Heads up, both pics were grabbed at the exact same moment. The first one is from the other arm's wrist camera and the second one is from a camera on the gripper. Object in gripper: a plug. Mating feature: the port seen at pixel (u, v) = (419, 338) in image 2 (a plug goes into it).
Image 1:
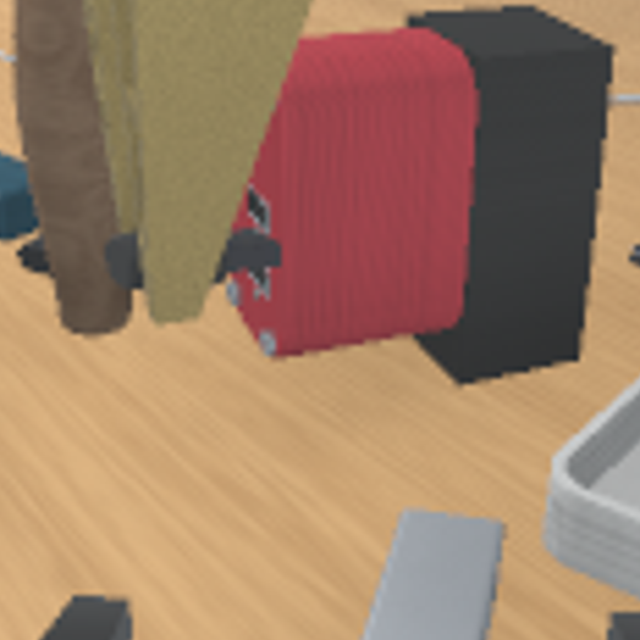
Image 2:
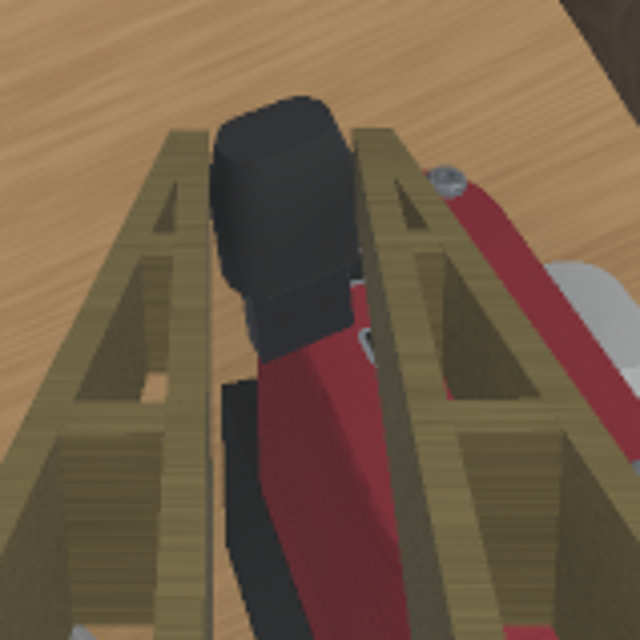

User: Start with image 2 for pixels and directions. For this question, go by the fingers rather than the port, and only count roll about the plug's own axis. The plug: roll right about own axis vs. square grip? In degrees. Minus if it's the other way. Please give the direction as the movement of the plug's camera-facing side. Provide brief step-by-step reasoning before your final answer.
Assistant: Across its leading end, its midline runs from (255, 351) to (347, 312)
Square in the fingers, that would run from (251, 336) to (352, 328)
So it's rolled about 23° right
=> +23
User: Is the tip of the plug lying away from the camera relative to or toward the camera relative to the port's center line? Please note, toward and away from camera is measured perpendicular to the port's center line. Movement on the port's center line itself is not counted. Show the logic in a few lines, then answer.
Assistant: Image 2: leading end at (301, 332), port at (419, 338)
Image 1: leading end at (267, 246), port at (258, 209)
Let g be the gap along the axis, d the offset away from image 2's camera, and s the offset to the right in image 2
s ≈ -13.9 mm
In image 2 it looks -0.6 mm out along the axis: 0.75 g + 0.66 d + 0.03 s = -0.6
In image 1 it looks 7.3 mm across the axis (down is positive): 0.71 d - 0.71 s = 7.3
Solving: g = 2.9 mm, d = -3.6 mm
=> Toward
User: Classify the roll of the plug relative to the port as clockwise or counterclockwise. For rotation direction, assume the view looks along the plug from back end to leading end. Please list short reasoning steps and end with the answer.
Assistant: Across its leading end, its midline runs from (255, 351) to (347, 312)
Matched to the port, that would run from (253, 346) to (349, 317)
So it's rolled about 8° counterclockwise
=> Counterclockwise
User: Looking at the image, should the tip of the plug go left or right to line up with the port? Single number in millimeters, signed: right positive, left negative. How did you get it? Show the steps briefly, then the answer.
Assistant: Leading end at (301, 332), port at (419, 338)
Gap along the axis ≈ 2.9 mm
Pushed straight in, it lands at (301, 352)
Its miss has a component of 118.1 px left
Scale that way ≈ 8.51 px/mm
Offset = 118.1 / 8.51 = 13.9 mm
=> +13.9
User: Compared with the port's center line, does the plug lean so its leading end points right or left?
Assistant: Right
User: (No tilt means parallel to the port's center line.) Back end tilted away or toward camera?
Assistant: toward
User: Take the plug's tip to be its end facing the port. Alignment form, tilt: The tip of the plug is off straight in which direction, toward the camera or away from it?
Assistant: The tip is off straight by 7° away from the camera.
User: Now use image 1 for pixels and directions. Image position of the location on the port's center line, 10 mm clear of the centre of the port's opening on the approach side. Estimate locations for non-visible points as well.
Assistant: (210, 215)
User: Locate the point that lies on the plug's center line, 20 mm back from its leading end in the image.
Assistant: (171, 257)
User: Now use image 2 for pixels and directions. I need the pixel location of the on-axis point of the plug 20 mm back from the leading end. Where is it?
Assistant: (284, 203)
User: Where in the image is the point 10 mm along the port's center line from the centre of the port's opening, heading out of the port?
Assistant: (421, 268)
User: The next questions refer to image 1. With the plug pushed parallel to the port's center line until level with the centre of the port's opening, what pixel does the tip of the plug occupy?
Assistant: (281, 244)
